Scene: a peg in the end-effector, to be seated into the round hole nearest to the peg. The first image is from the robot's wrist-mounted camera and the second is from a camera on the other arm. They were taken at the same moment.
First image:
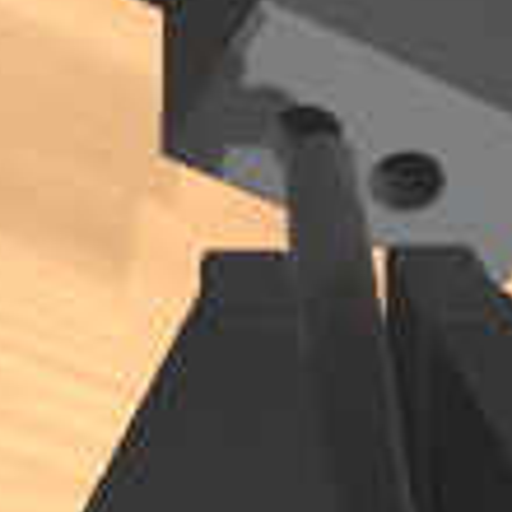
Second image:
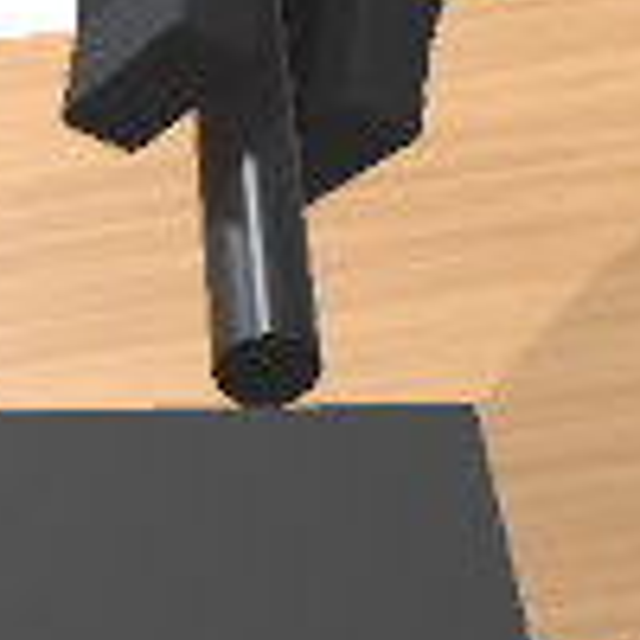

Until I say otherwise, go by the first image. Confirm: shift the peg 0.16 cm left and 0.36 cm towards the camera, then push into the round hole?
No. That move goes the wrong way. Tilt the peg's tail end 2.4 degrees away from the camera, pivoting on its tip. Shift the peg 0.16 cm left and 0.36 cm away from the camera. Then slide it straight in.
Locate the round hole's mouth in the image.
[302, 139]
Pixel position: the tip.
[320, 166]
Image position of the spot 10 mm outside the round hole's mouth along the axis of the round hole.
[309, 191]
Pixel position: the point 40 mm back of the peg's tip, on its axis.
[349, 430]
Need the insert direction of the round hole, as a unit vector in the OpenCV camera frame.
[0.00, -0.59, 0.81]
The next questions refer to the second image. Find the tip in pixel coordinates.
[267, 371]
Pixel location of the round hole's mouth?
[265, 513]
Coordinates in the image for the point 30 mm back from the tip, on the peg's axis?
[242, 105]
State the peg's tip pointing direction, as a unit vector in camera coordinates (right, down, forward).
[-0.01, 0.80, -0.60]
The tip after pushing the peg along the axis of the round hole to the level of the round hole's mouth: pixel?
[283, 479]
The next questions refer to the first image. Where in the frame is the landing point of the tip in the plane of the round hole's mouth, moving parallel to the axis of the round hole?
[313, 111]
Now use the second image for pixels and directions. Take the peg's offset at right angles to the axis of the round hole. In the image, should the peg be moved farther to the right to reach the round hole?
No
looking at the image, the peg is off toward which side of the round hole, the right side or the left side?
the right side
